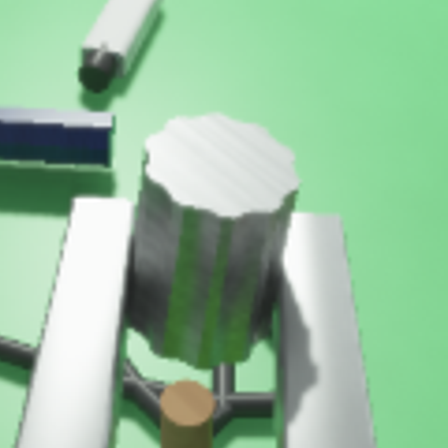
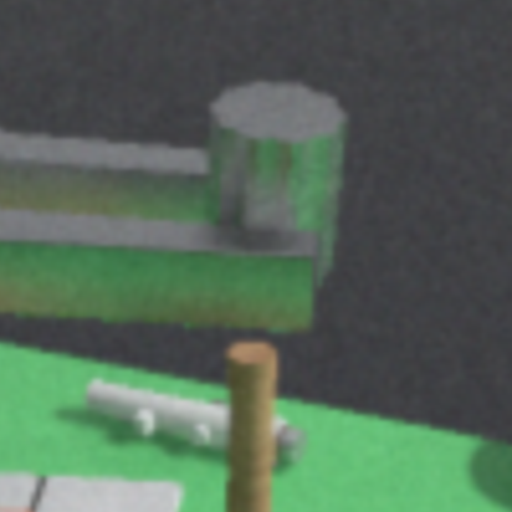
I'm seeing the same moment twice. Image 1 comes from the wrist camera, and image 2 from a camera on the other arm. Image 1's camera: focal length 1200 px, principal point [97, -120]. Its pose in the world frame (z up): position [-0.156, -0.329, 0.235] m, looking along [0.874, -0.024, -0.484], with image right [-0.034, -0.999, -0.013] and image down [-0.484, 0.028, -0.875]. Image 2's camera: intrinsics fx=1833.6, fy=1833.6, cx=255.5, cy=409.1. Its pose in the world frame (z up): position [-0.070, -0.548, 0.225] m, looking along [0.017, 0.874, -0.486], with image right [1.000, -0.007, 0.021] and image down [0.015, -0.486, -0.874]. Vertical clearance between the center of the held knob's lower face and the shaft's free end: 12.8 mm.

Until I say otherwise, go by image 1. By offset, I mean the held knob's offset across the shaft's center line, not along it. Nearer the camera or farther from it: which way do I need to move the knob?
Nearer the camera.
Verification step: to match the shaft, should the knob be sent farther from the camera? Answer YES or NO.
NO
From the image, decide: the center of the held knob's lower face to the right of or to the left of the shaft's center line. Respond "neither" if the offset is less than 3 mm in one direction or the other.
neither
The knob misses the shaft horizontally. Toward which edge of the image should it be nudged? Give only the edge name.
left
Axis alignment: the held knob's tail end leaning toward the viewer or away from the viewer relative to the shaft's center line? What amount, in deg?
Away, 3°
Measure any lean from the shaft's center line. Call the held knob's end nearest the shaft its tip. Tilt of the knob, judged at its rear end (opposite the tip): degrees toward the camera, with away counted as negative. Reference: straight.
-3°
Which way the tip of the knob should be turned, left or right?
It should be turned to the right.
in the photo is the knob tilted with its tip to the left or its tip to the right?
left
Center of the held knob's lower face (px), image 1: [196, 311]
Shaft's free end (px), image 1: [187, 402]
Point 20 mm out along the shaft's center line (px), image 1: [192, 275]
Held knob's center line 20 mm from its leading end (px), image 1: [220, 167]
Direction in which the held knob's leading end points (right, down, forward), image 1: [-0.09, 0.89, 0.44]
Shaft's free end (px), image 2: [252, 352]
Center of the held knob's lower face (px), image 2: [266, 263]
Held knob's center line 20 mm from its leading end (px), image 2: [278, 116]
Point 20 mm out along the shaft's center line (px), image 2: [255, 206]
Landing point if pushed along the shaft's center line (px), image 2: [264, 356]
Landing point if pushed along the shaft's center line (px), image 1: [193, 390]
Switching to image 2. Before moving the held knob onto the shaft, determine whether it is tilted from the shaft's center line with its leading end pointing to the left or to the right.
Left
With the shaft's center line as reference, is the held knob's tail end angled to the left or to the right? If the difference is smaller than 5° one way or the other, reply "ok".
ok
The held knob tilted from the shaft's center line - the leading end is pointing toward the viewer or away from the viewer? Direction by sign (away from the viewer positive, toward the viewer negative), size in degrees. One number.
6
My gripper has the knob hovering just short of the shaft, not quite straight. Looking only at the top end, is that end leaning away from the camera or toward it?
Toward the camera.
